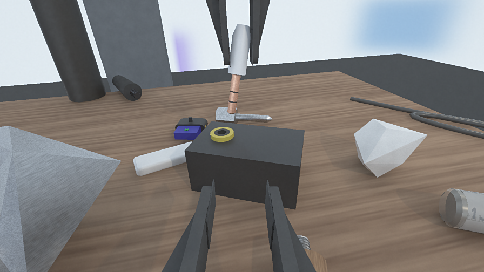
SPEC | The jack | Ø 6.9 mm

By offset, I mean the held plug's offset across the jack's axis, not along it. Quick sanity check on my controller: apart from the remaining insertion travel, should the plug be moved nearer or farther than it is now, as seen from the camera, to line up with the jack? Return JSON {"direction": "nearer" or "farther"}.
{"direction": "nearer"}

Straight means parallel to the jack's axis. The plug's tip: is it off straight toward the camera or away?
Toward, by 8°.

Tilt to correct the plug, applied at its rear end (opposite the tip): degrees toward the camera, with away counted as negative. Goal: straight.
8°

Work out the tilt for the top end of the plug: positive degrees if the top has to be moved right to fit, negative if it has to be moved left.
-11°

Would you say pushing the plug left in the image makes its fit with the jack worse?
No

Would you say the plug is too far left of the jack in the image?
No
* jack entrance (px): (222,132)
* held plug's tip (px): (231,113)
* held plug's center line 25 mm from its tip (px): (235,80)
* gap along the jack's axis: 11.6 mm
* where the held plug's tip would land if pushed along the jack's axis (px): (232,126)
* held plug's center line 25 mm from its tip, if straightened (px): (229,81)
